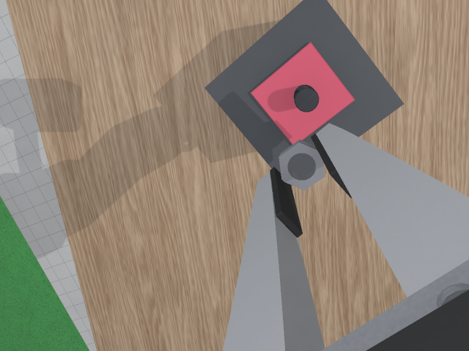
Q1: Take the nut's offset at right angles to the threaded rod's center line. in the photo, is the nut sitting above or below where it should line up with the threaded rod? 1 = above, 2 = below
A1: 2
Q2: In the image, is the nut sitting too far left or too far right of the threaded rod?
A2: Left
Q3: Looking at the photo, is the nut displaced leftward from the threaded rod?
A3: Yes
